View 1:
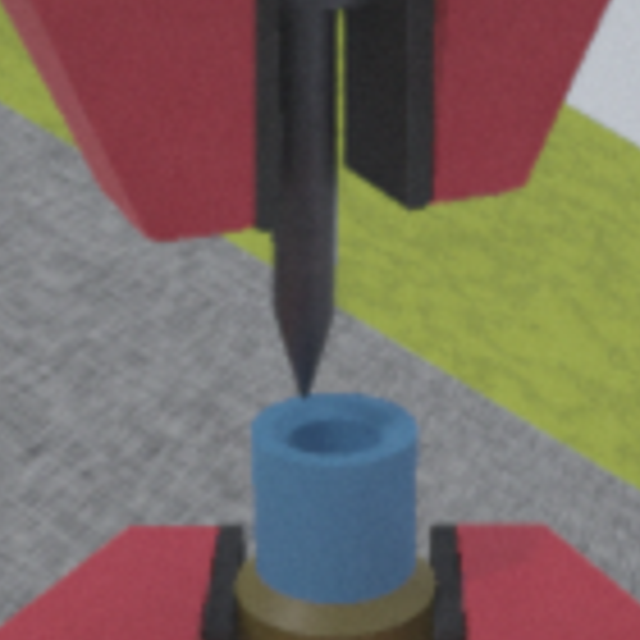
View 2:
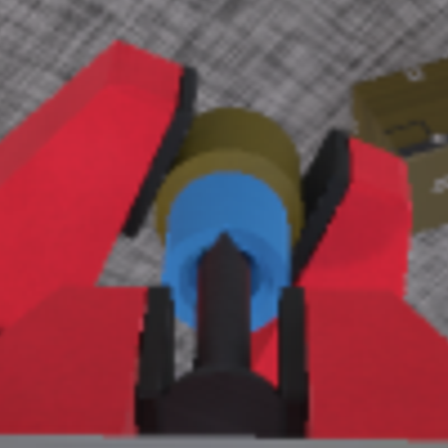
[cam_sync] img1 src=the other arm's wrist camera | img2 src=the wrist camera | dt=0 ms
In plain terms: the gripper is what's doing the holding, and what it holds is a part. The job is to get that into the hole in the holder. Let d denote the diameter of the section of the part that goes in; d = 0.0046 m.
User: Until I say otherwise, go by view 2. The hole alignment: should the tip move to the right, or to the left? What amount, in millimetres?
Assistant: right, 0.3 mm
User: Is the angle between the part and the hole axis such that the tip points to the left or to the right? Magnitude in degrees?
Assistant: left, 1°
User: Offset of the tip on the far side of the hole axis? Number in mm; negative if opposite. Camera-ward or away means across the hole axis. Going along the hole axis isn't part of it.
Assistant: -5.2
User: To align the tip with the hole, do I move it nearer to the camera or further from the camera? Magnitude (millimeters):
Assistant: further, 5.2 mm
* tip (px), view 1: [304, 397]
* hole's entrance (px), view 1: [333, 427]
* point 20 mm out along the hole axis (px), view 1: [330, 143]
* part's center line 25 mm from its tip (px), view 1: [303, 44]
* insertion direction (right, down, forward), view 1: [0.00, 0.88, 0.48]
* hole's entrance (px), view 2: [225, 282]
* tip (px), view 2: [224, 233]
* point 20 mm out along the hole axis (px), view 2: [219, 411]
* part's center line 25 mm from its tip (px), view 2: [222, 395]
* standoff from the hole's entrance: 0.1 mm
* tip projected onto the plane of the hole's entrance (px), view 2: [224, 233]
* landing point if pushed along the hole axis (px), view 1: [304, 398]
